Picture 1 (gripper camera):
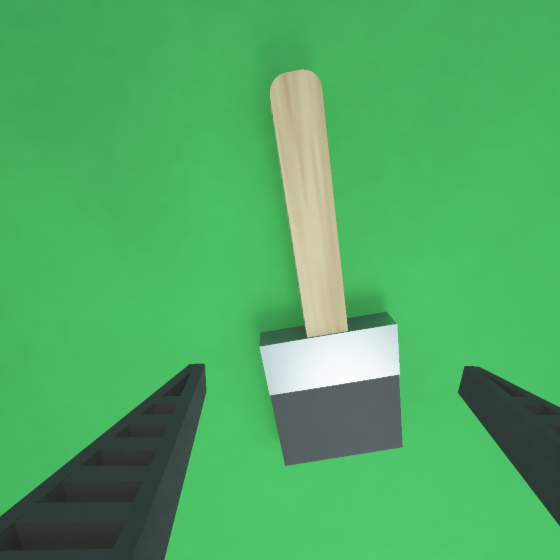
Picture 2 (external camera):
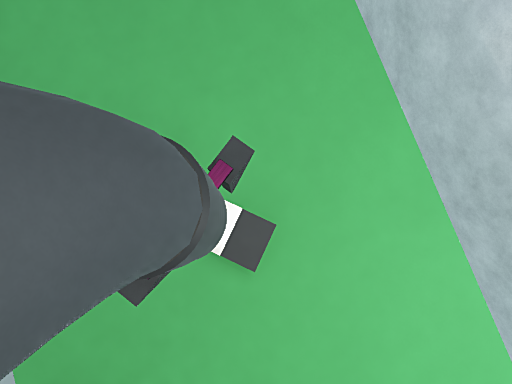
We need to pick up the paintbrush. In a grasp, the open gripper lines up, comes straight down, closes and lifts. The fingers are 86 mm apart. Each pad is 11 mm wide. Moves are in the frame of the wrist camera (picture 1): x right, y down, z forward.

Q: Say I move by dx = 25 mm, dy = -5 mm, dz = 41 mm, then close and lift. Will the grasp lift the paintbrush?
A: No.
